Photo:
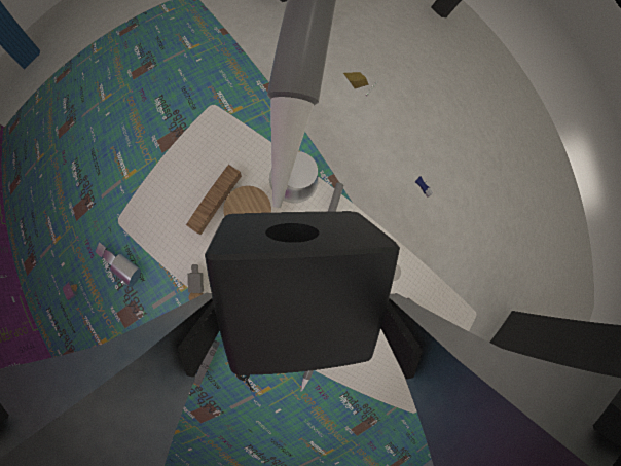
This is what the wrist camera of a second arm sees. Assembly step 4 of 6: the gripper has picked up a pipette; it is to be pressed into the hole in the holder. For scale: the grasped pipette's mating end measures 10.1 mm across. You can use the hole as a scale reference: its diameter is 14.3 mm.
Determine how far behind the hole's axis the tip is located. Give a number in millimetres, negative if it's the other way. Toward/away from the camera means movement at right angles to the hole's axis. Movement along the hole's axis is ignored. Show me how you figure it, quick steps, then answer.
Tip at (276, 206), hole at (292, 231)
Gap along the axis ≈ 7.2 mm
Pushed straight in, it lands at (277, 233)
Its miss has a component of 1.9 px toward the viewer
Scale that way ≈ 1.37 px/mm
Offset = 1.9 / 1.37 = 1.4 mm
So: -1.4
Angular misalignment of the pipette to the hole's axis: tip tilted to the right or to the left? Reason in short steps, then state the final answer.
Tip at (276, 206)
50 mm back along its center line: (307, 19)
If it were straight, that would be at (282, 14)
The difference has a component of 26.1 px to the right
At about 4.04 px/mm, that's 26.1 / 4.04 = 6.5 mm
Its rear end leans asin(6.5 / 50) = 7° that way, so its tip points to the left
So: Left
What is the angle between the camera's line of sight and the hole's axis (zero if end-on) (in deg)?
69
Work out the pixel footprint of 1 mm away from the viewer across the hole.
1.3
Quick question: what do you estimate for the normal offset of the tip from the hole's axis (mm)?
4.2
